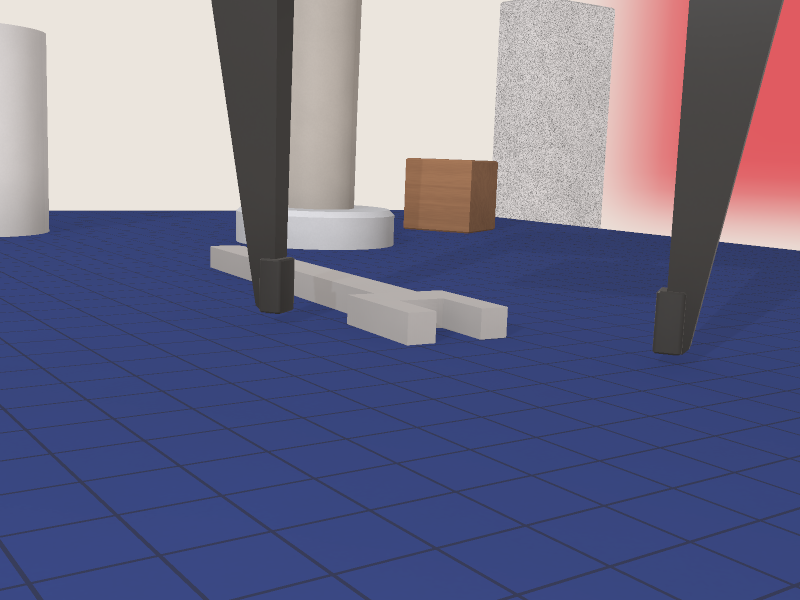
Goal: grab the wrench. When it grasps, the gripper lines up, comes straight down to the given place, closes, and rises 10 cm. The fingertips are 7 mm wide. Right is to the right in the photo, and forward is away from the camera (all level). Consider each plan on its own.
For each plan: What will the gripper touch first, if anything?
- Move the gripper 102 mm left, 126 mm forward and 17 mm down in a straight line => The table
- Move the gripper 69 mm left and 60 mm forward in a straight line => The wrench
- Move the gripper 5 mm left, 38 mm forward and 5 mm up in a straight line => Nothing
